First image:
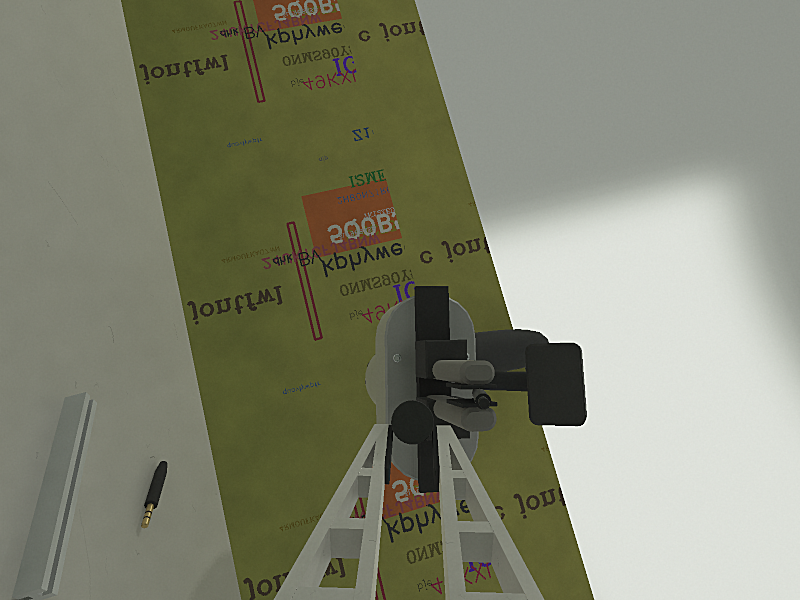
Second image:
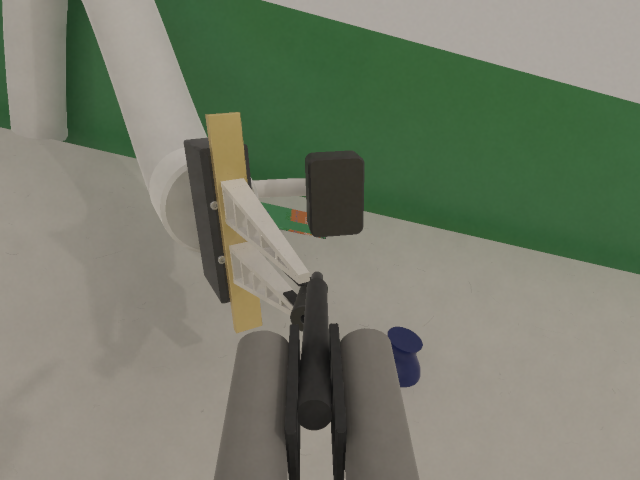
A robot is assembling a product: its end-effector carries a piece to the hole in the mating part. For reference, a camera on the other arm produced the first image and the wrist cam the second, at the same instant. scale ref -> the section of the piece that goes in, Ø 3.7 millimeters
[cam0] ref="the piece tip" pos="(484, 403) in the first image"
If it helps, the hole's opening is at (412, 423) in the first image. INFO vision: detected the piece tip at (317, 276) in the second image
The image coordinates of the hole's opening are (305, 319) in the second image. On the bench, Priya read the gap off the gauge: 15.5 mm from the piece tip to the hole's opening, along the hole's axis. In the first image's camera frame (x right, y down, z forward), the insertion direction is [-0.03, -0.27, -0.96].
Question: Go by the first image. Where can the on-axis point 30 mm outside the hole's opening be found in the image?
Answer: (412, 424)
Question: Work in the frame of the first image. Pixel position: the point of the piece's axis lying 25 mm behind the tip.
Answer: (481, 398)
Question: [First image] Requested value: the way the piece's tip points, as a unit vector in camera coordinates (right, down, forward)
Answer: [-0.13, -0.14, -0.98]
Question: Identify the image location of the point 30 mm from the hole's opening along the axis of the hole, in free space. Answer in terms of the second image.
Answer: (289, 372)
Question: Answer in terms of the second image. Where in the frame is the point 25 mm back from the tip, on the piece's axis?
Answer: (316, 311)
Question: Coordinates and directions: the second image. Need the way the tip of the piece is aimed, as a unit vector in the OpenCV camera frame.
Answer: [0.00, -0.27, 0.96]
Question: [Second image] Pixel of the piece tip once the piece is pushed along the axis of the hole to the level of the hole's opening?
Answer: (323, 256)
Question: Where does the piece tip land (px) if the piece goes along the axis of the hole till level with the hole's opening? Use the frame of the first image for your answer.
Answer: (491, 400)
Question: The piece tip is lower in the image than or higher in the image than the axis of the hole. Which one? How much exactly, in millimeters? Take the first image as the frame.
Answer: 7.0 mm higher
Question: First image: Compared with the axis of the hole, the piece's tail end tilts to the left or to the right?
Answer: right
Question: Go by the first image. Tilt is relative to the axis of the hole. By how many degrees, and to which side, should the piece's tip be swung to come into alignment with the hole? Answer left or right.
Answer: 5.9 degrees, right
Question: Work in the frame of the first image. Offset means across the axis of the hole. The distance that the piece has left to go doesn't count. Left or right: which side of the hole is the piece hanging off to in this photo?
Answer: right
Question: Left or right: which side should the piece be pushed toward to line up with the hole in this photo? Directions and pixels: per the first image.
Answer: left
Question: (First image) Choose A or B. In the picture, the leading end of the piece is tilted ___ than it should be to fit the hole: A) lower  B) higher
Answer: A
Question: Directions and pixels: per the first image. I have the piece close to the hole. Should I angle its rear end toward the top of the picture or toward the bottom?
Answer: Bottom
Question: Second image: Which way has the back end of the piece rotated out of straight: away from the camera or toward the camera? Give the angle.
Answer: Toward the camera, 7.7°
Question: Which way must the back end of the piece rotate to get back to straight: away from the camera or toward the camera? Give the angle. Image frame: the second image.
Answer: Away from the camera, 7.7°
